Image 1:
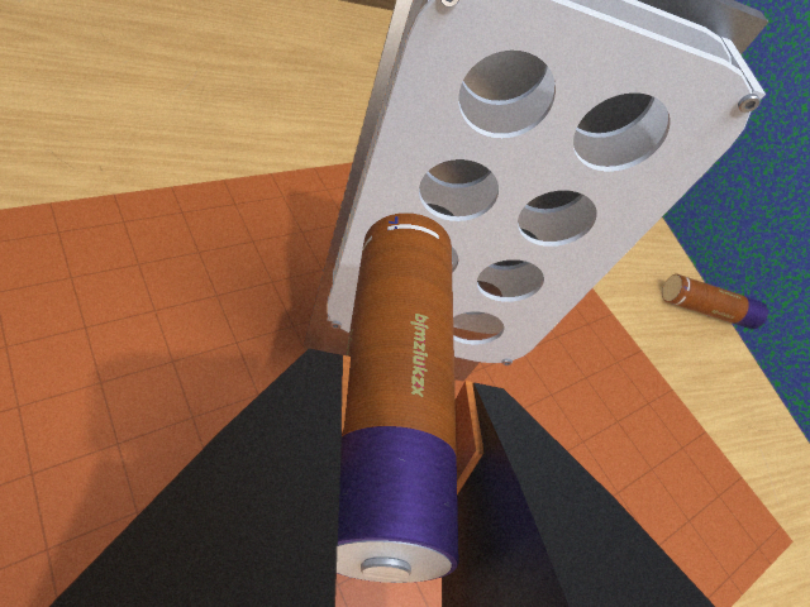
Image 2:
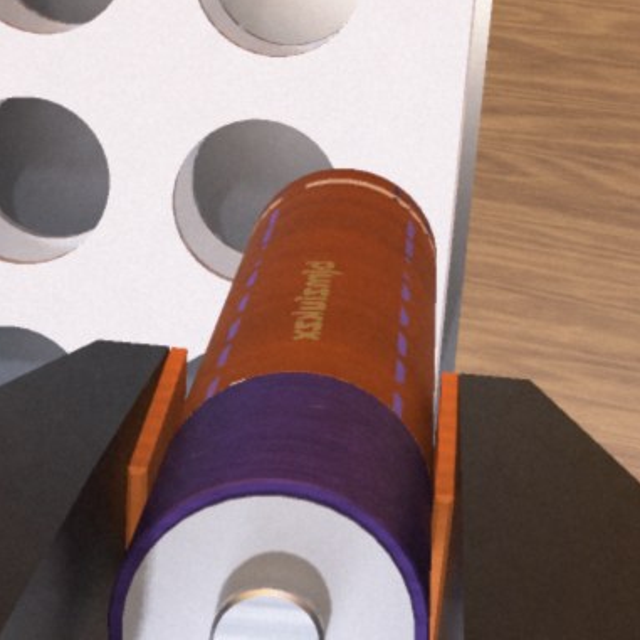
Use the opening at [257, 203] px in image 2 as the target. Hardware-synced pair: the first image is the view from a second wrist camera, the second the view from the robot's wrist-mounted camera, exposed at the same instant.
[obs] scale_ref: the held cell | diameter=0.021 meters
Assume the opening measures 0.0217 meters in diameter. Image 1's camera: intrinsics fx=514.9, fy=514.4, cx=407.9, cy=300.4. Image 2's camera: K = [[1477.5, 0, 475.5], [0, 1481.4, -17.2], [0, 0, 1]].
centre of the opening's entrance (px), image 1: [458, 192]
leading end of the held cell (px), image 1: [407, 247]
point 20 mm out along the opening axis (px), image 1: [458, 245]
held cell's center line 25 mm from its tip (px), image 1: [402, 327]
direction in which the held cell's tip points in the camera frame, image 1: [0.04, -0.73, 0.68]
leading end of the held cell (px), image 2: [343, 258]
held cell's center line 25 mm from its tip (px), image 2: [325, 349]
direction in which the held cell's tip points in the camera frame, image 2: [-0.02, -0.16, 0.99]
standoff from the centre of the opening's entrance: 25 mm
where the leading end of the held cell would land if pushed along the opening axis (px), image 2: [357, 211]
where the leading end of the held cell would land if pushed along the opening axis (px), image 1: [413, 179]

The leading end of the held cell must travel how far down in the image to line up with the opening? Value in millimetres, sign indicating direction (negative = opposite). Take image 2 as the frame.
-1

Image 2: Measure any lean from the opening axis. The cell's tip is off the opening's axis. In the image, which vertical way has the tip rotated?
Up

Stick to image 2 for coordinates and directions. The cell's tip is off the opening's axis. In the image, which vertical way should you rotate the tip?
Down

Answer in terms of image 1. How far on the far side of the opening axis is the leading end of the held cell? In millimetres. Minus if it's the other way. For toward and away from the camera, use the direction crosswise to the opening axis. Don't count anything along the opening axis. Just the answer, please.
-4

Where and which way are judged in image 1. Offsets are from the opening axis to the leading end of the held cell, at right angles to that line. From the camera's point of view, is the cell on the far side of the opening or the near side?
The near side
